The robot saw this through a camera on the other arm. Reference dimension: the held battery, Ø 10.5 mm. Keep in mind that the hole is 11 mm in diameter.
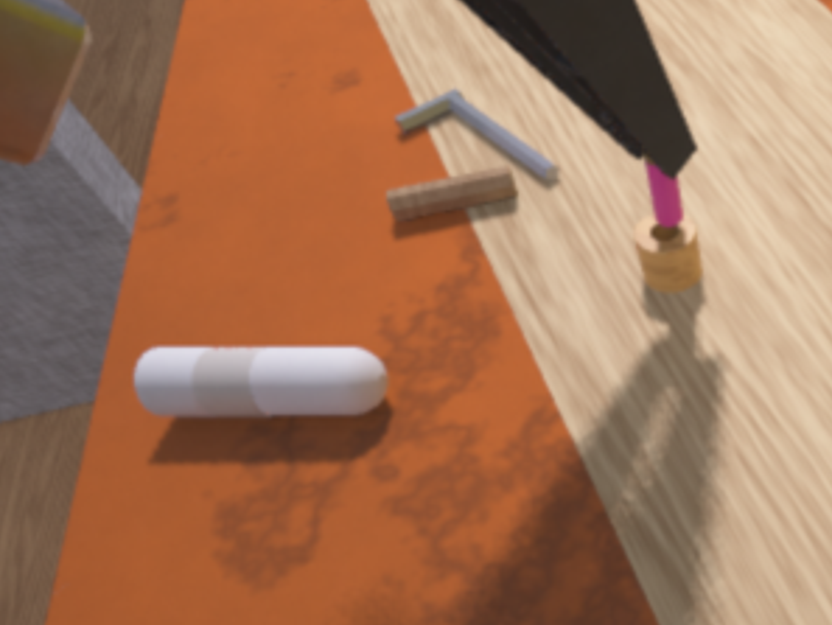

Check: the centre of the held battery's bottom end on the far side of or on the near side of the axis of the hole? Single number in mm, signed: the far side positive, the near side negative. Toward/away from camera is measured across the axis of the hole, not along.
+1.8
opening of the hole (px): [664, 231]
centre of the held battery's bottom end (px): [669, 217]
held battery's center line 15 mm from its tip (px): [663, 183]
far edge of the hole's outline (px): [662, 221]
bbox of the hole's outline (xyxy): [649, 221, 680, 241]
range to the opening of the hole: 32.1 cm
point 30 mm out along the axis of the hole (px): [650, 160]
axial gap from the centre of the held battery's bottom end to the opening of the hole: 4.4 mm
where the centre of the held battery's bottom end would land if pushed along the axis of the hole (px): [671, 226]
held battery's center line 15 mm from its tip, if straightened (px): [662, 182]
